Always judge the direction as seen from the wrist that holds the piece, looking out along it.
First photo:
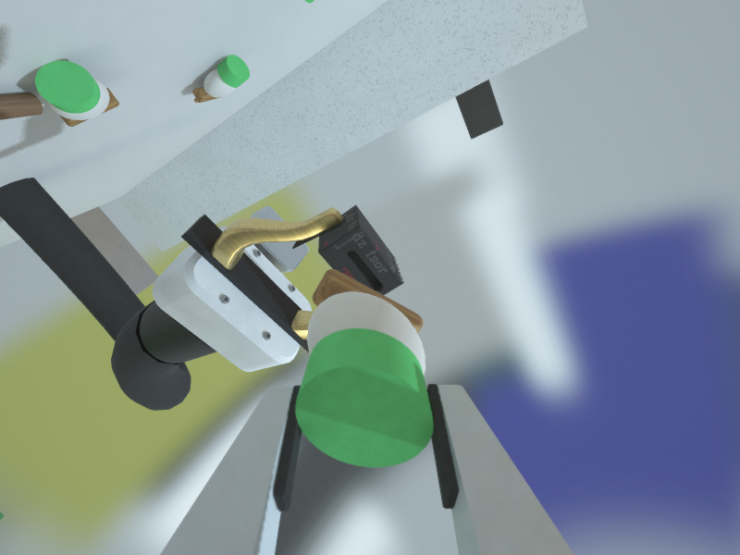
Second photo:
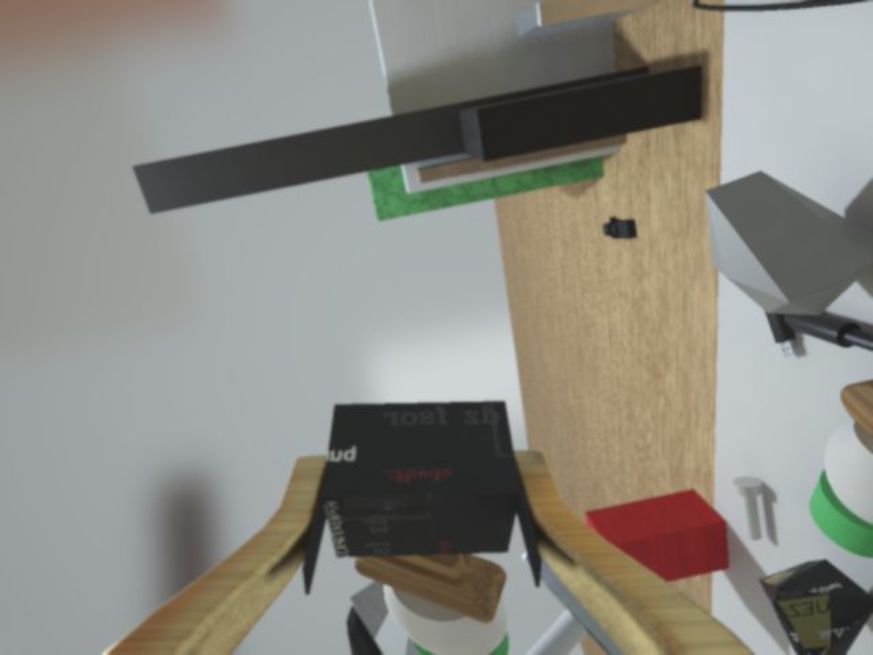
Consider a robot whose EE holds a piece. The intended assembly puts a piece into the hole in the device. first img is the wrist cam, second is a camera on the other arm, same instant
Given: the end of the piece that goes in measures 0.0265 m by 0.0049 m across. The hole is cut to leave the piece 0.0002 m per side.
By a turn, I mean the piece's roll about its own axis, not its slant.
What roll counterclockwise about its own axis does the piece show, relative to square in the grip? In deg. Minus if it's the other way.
-30.2
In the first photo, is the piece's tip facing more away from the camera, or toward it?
Away
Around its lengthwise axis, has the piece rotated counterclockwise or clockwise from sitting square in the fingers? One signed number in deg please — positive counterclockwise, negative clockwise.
-30.2
